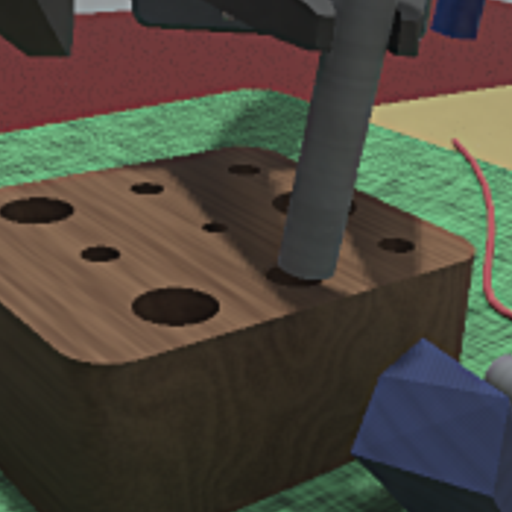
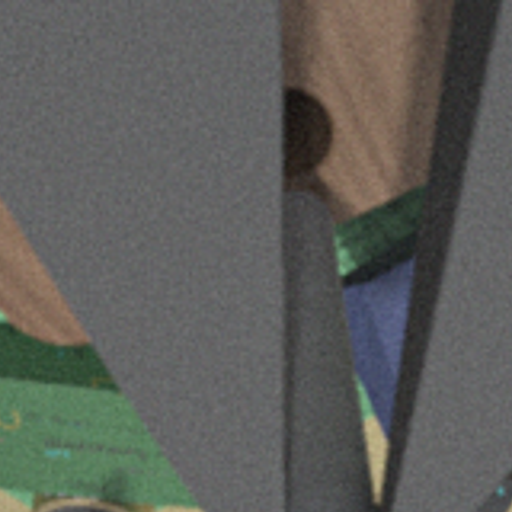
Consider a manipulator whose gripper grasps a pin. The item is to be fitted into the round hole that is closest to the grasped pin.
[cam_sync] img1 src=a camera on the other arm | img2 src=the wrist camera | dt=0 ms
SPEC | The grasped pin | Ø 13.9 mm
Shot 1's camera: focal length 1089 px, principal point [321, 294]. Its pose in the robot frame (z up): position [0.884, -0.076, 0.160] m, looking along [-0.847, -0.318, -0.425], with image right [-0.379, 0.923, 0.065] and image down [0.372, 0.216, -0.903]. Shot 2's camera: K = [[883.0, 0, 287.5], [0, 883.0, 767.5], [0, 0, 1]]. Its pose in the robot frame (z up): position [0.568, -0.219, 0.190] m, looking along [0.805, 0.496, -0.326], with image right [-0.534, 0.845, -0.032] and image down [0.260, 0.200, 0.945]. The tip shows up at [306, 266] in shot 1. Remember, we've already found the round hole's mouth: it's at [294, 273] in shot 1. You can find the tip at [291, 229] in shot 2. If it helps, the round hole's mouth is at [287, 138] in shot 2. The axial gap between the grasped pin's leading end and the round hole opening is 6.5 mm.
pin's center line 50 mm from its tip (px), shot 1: [351, 60]
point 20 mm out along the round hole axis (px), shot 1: [299, 197]
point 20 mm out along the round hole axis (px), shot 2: [283, 232]
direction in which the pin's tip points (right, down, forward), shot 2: [-0.11, -0.95, 0.30]
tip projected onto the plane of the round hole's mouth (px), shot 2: [292, 201]
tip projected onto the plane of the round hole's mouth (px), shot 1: [304, 291]

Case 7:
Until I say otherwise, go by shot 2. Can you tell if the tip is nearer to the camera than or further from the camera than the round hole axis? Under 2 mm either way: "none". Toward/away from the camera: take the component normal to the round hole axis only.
further

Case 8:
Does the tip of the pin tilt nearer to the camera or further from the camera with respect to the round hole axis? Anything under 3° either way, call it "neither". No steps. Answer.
neither

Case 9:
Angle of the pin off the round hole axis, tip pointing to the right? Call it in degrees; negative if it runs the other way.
-8

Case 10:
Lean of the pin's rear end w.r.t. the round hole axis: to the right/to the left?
right

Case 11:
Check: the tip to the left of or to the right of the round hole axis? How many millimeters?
right, 1.2 mm

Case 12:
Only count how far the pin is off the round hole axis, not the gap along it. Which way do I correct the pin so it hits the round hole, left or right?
left
